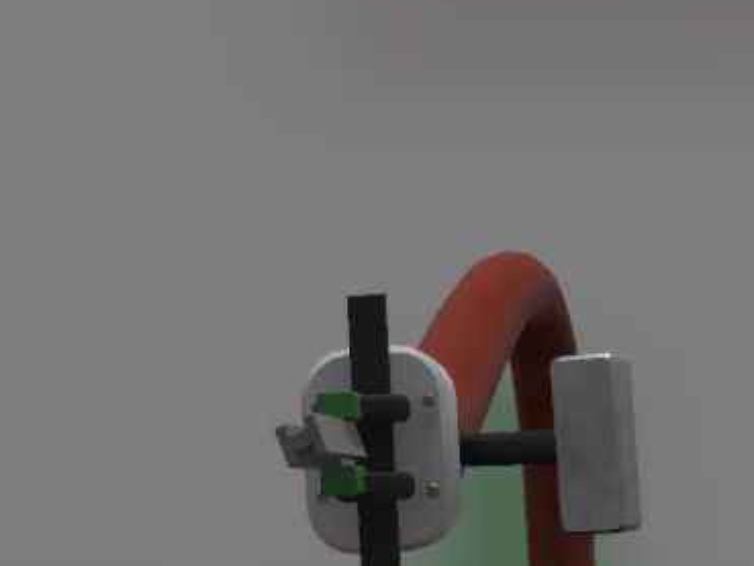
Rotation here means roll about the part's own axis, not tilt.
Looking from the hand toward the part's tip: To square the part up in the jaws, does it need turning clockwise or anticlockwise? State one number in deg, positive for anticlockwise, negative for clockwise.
18.0
